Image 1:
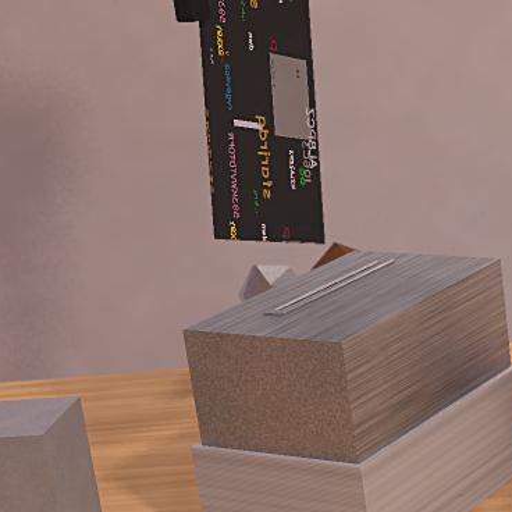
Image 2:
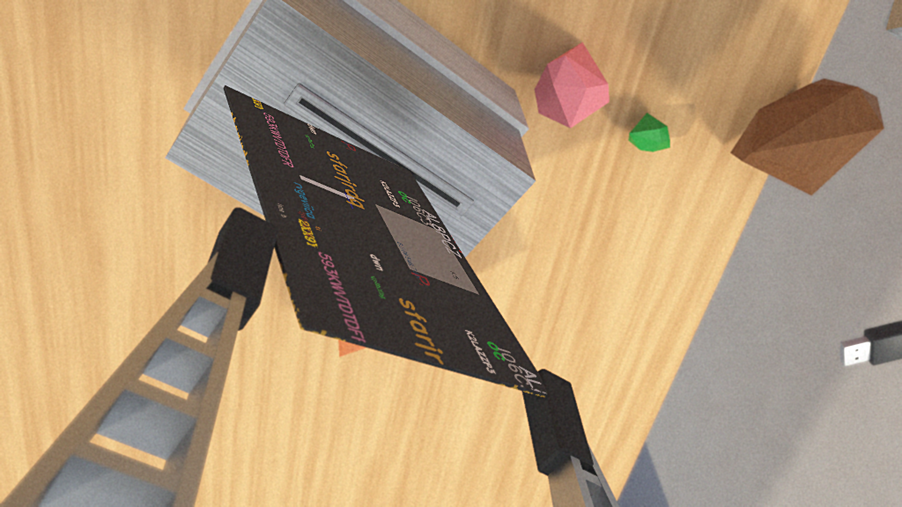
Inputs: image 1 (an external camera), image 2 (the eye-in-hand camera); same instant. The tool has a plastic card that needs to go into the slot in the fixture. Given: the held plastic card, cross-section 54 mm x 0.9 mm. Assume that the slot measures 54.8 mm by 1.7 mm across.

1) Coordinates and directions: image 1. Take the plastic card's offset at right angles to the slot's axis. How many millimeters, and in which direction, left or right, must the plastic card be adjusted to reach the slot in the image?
15.9 mm, right

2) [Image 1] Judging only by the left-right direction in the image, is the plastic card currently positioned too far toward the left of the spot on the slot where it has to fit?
Yes

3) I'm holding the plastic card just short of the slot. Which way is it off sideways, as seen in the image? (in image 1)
Left.

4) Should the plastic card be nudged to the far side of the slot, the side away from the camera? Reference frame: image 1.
Yes

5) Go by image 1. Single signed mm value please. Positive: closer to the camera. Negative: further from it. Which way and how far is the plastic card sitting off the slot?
13.8

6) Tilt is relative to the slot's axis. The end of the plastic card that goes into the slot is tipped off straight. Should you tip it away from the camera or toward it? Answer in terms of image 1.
away

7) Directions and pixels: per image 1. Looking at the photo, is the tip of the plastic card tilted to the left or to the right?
To the left.

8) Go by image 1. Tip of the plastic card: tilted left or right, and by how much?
Left by 4.1°

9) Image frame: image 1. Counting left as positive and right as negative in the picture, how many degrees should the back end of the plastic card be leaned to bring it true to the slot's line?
4.1°
